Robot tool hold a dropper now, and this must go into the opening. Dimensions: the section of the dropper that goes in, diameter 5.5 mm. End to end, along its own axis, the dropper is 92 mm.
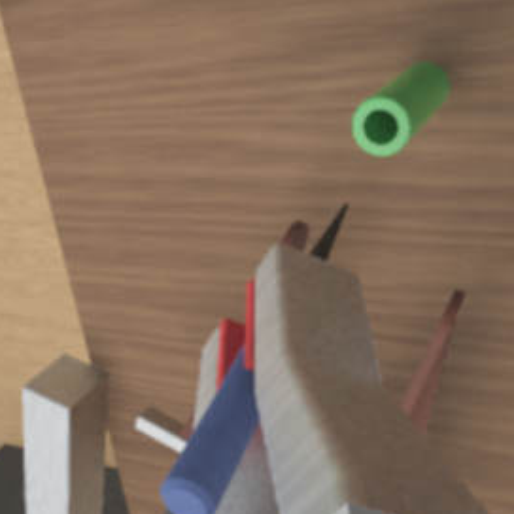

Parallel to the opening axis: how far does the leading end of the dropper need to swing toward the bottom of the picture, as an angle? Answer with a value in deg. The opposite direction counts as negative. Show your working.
Leading end at (346, 204)
50 mm back along its center line: (280, 327)
If it were straight, that would be at (256, 301)
The difference has a component of 21.9 px toward the bottom of the picture
At about 4.87 px/mm, that's 21.9 / 4.87 = 4.5 mm
Its rear end leans asin(4.5 / 50) = 5° that way, so its leading end points toward the top of the picture
Answer: 5
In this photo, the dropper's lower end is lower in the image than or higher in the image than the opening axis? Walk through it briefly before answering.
Leading end at (346, 204), opening at (380, 127)
Gap along the axis ≈ 22.7 mm
Pushed straight in, it lands at (374, 174)
Its miss has a component of 47.4 px toward the bottom of the picture
Scale that way ≈ 3.85 px/mm
Offset = 47.4 / 3.85 = 12.3 mm
Answer: Lower
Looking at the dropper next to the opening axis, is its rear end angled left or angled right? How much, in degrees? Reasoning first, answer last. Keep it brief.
Leading end at (346, 204)
50 mm back along its center line: (280, 327)
If it were straight, that would be at (256, 301)
The difference has a component of 23.8 px right
At about 5.32 px/mm, that's 23.8 / 5.32 = 4.5 mm
Its rear end leans asin(4.5 / 50) = 5° that way, so its leading end points left
Answer: Right, 5 degrees
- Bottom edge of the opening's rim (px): (378, 145)
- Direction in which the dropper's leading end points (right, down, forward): [0.34, -0.52, 0.78]
